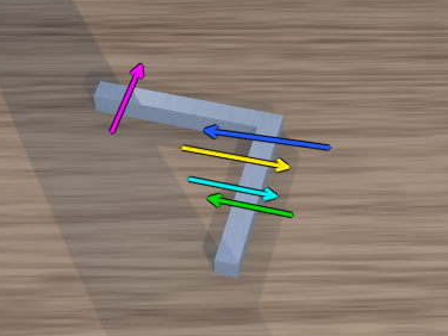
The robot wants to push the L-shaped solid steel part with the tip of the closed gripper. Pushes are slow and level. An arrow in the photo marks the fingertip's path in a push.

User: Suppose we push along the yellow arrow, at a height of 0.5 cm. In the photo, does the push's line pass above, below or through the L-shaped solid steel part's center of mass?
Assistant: Through it

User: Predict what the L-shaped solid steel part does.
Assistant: It slides along with almost no turn.
